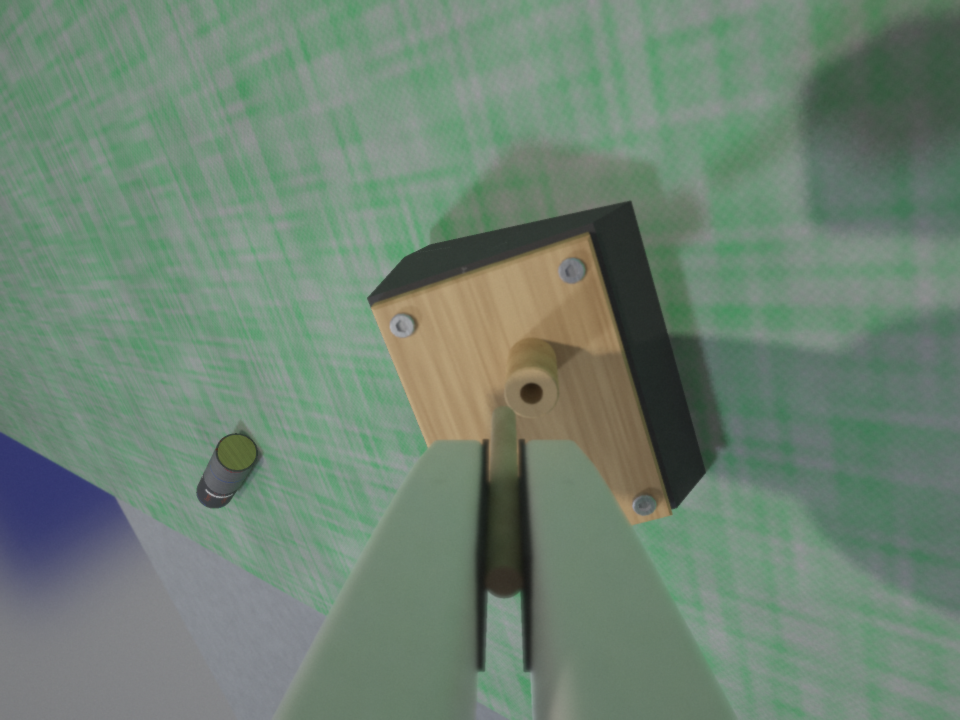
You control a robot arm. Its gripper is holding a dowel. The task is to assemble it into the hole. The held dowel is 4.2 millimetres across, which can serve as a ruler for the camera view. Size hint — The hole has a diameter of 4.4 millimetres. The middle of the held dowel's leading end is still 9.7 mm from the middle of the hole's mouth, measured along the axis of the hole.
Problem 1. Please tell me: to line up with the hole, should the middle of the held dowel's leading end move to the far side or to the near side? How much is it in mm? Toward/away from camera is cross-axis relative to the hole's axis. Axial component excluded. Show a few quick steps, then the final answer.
Tip at [503, 416], hole at [531, 393]
Gap along the axis ≈ 9.7 mm
Pushed straight in, it lands at [505, 396]
Its miss has a component of 3.9 px to the far side
Scale that way ≈ 4.9 px/mm
Offset = 3.9 / 4.9 = 0.8 mm
Final answer: Near side, 0.8 mm
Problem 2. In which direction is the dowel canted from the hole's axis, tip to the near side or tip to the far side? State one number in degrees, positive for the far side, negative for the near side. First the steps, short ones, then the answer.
Tip at [503, 416]
30 mm back along its center line: [503, 502]
If it were straight, that would be at [495, 506]
The difference has a component of 4.0 px to the near side
At about 6.42 px/mm, that's 4.0 / 6.42 = 0.6 mm
Its back end leans asin(0.6 / 30) = 1° that way, so its tip points to the far side
Final answer: 1
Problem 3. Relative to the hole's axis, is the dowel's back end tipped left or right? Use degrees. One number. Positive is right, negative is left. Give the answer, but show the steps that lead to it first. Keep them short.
Tip at [503, 416]
30 mm back along its center line: [503, 502]
If it were straight, that would be at [495, 506]
The difference has a component of 8.6 px right
At about 7.35 px/mm, that's 8.6 / 7.35 = 1.2 mm
Its back end leans asin(1.2 / 30) = 2° that way, so its tip points left
Final answer: 2
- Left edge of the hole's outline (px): [519, 392]
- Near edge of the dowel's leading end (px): [504, 405]
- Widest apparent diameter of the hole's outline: 23 px
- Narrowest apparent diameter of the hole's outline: 22 px
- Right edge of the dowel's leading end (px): [515, 417]
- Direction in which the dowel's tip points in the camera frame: [0.03, -0.32, 0.95]
